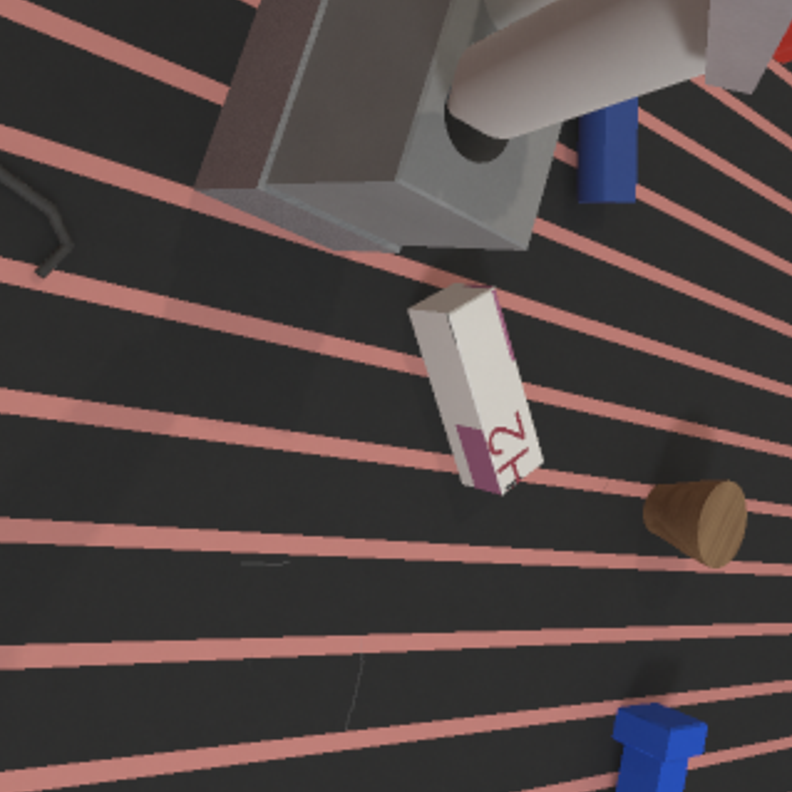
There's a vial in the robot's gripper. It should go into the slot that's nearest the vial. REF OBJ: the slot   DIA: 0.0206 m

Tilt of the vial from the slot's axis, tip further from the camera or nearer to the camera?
further
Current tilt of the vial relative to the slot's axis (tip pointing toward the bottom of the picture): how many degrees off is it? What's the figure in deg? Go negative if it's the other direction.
8
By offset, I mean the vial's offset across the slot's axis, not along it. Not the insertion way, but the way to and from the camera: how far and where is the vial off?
10.9 mm too close to the camera
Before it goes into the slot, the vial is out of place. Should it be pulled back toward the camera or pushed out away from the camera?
Pushed out
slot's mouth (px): (479, 117)
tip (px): (458, 106)
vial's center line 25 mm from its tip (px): (518, 80)
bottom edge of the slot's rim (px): (484, 163)
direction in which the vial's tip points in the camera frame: [-0.56, 0.05, 0.83]
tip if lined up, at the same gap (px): (496, 115)
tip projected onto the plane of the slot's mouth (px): (441, 107)
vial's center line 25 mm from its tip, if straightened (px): (543, 97)
